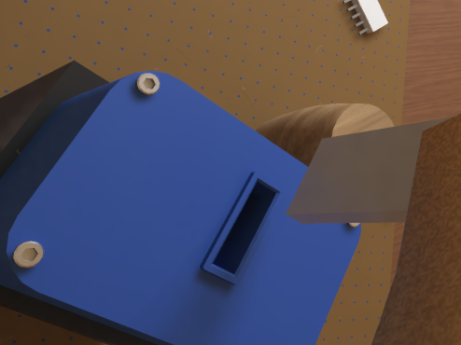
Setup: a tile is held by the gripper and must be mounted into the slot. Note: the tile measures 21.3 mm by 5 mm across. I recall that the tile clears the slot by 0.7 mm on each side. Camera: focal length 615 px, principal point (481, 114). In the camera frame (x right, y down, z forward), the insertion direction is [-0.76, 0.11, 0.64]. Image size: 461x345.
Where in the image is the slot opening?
(247, 226)

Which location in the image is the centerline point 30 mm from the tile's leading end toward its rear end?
(390, 172)

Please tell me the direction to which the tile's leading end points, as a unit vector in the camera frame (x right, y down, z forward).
[-0.75, 0.12, 0.65]

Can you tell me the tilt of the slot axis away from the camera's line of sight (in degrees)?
29°

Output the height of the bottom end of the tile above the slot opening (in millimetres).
14.8 mm

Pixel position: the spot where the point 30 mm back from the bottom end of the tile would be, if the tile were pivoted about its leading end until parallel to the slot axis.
(391, 173)

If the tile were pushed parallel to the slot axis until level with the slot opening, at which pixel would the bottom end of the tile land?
(279, 182)

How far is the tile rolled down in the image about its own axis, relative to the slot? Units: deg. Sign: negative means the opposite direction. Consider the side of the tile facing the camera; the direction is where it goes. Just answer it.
1

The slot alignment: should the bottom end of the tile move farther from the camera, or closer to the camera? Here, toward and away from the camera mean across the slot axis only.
Closer

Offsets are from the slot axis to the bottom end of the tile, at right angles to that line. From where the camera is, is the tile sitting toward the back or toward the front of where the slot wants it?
back

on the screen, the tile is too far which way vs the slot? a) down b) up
b

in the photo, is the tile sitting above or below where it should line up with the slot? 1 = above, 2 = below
1
